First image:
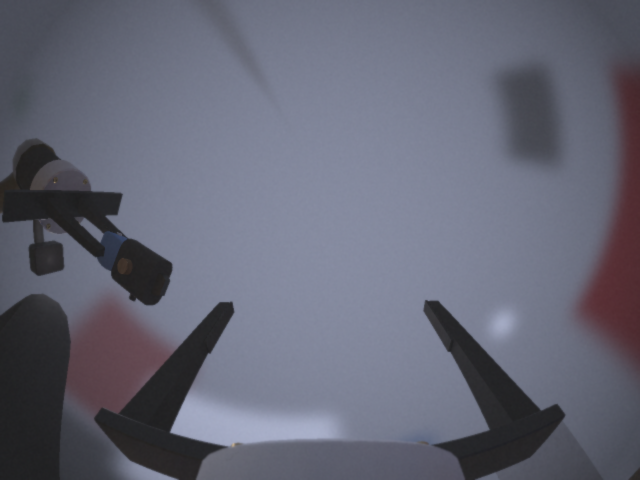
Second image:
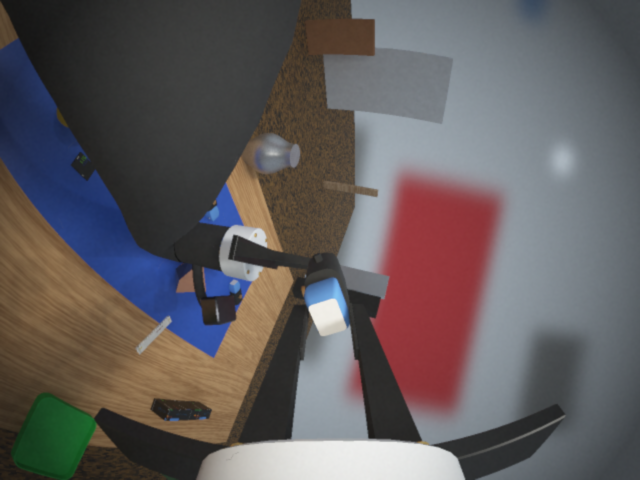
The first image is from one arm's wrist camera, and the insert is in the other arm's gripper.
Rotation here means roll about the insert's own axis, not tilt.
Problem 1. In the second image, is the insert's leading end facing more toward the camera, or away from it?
away
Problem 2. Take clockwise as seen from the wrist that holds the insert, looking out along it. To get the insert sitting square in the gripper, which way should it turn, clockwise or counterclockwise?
clockwise
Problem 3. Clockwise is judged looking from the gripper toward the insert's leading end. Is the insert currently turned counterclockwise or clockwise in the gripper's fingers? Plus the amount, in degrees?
counterclockwise, 19.1 degrees
